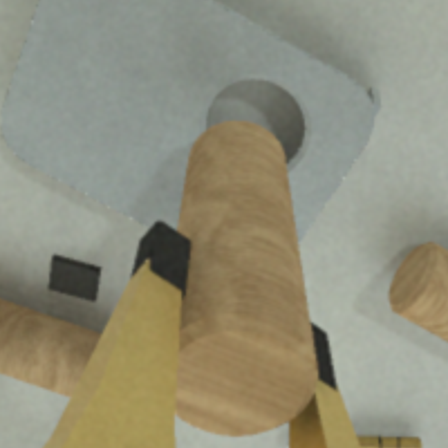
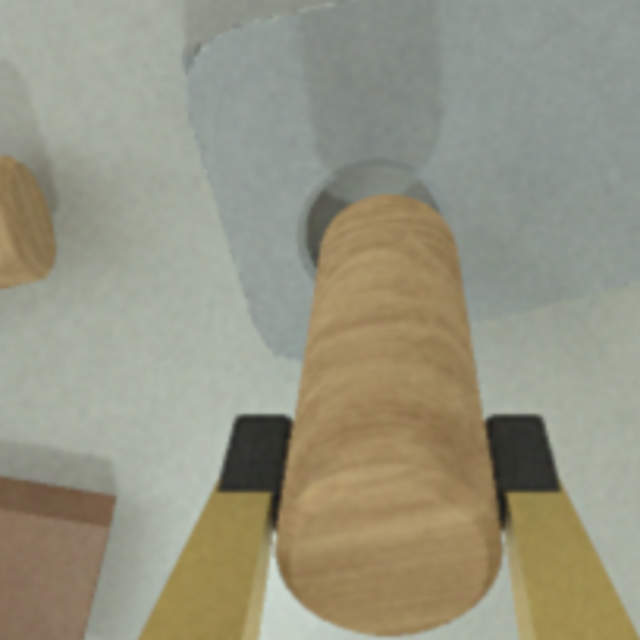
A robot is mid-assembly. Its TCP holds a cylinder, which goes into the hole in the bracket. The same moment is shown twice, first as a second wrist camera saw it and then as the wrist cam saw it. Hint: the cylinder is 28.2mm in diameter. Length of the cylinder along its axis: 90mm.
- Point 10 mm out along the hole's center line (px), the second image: (380, 250)
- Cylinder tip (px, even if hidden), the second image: (389, 255)
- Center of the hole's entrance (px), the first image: (254, 129)
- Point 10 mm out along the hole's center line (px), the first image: (250, 141)
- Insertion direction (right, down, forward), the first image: [0.15, -0.46, 0.88]
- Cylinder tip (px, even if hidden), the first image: (236, 163)
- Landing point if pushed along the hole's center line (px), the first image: (247, 136)
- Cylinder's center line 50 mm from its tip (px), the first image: (236, 258)
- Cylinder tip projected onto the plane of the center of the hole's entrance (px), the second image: (375, 221)
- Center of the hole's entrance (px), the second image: (375, 235)
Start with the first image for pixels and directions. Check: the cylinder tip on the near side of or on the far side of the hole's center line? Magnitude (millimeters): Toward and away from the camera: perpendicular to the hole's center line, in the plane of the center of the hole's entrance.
Far side, 3.2 mm
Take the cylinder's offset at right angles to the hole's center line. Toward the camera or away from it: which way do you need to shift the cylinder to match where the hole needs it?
Toward
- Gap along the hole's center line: 22.0 mm
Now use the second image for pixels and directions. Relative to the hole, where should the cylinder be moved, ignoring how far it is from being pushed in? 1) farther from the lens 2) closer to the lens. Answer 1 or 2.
1
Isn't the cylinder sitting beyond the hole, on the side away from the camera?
No
